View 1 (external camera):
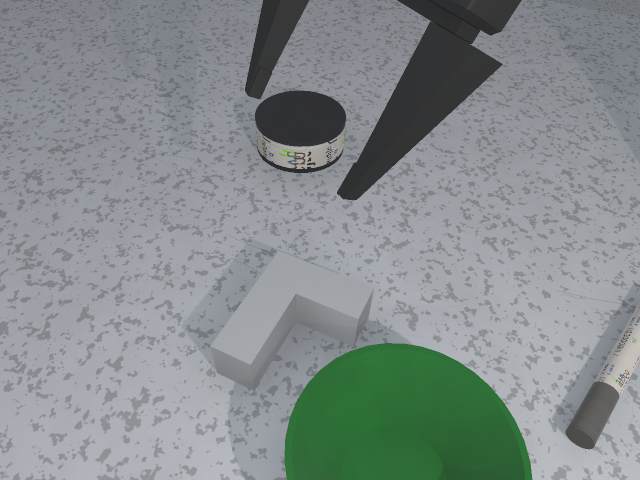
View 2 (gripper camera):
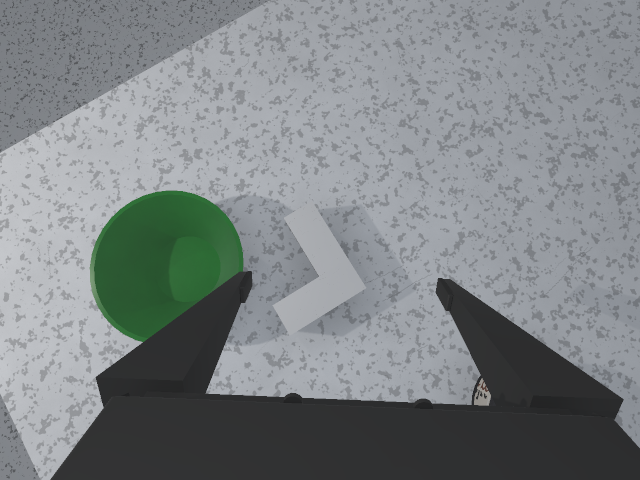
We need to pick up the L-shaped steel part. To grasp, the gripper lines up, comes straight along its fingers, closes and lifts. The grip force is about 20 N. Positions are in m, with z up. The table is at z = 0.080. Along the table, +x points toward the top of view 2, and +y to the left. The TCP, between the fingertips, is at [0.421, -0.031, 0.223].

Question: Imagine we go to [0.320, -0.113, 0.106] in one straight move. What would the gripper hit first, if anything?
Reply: The can
